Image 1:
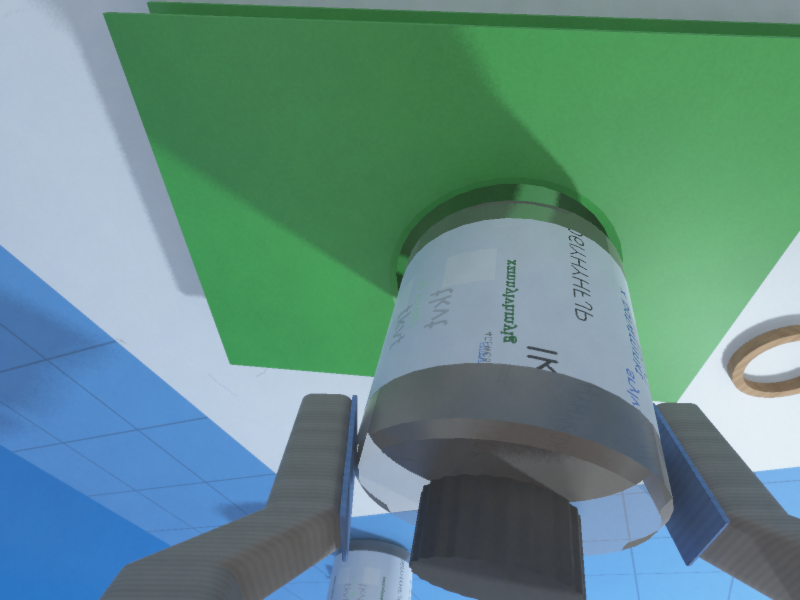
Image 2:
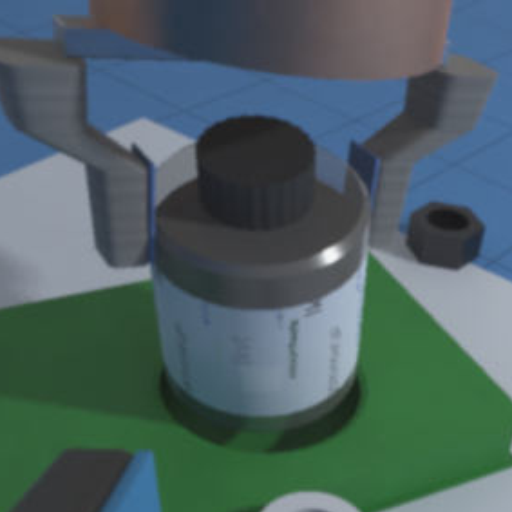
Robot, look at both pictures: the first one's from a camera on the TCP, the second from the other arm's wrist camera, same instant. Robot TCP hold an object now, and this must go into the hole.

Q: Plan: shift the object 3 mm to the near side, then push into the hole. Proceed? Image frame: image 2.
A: Not yet. Swing the object's tail end 3 deg right and 8 deg to the far side, pivoting on its leading end. Then make that move, and guide it straight in.

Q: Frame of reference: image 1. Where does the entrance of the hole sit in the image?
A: x=500, y=283

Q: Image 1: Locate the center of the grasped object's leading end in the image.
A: x=508, y=284

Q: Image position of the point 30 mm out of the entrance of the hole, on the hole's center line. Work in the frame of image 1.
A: x=511, y=365

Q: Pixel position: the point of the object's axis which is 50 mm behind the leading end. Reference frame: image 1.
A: x=499, y=467

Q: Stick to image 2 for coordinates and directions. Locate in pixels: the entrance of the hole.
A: x=261, y=381

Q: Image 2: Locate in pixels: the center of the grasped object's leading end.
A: x=261, y=364

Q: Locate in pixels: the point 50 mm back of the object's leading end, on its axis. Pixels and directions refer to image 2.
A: x=257, y=220

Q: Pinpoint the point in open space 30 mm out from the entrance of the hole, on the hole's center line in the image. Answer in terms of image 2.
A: x=264, y=293

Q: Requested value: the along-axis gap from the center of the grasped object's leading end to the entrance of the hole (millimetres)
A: 4 mm

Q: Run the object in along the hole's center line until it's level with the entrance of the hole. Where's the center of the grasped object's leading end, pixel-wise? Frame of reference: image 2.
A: x=261, y=374

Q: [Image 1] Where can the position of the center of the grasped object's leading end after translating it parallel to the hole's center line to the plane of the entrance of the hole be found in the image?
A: x=507, y=275

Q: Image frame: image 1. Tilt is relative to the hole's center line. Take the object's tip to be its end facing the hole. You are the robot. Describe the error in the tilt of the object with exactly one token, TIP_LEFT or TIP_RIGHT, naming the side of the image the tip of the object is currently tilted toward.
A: TIP_RIGHT
